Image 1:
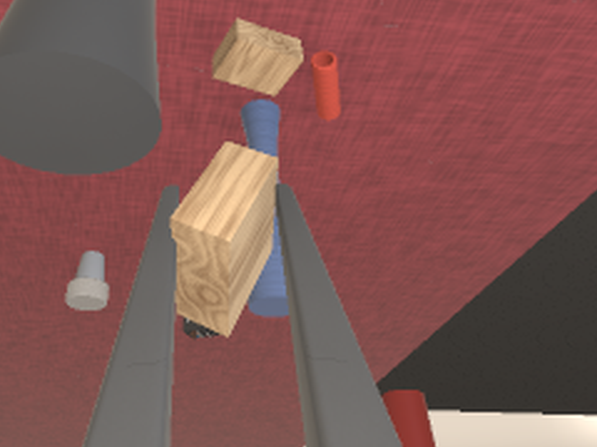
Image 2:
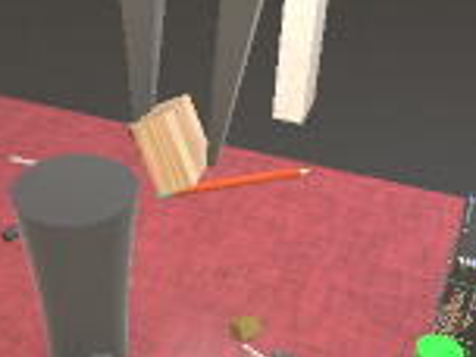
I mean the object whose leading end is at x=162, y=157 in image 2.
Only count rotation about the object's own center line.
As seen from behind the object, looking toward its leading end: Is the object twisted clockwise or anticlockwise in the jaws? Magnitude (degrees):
27 deg clockwise
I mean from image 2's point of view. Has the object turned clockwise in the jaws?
no
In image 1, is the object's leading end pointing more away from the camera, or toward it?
away
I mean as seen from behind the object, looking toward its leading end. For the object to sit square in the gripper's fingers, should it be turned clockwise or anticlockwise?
anticlockwise
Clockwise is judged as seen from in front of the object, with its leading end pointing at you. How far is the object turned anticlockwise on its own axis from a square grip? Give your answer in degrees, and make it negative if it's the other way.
27
